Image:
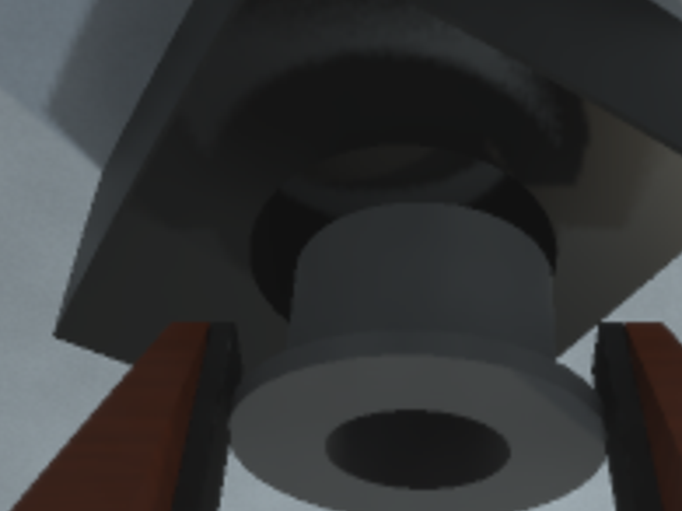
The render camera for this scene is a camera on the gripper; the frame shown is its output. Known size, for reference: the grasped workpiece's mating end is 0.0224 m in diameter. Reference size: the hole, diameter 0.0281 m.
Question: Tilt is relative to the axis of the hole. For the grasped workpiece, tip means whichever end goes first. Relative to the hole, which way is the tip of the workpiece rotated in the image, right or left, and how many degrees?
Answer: Right, 2 degrees
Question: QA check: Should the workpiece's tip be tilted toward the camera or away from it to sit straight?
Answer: The tip should be tilted 7° away from the camera.
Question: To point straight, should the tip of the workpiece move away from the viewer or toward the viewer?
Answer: away
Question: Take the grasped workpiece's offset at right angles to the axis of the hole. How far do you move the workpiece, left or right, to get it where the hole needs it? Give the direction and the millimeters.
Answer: 2 mm left
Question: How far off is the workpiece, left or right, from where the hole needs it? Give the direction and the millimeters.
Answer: 2 mm right
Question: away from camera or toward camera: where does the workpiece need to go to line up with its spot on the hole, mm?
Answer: away from camera, 1 mm
